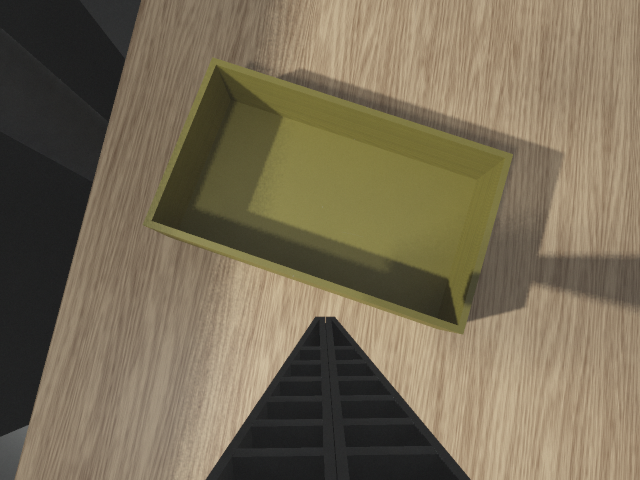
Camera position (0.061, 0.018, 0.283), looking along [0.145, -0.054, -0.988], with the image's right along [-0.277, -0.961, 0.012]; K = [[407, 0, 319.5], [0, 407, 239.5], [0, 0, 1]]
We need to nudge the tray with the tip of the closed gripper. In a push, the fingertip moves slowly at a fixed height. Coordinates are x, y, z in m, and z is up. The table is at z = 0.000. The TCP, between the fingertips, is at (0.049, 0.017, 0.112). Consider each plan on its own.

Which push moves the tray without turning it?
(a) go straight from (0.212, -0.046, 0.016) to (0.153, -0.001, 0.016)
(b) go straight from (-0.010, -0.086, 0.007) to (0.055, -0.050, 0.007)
(b)
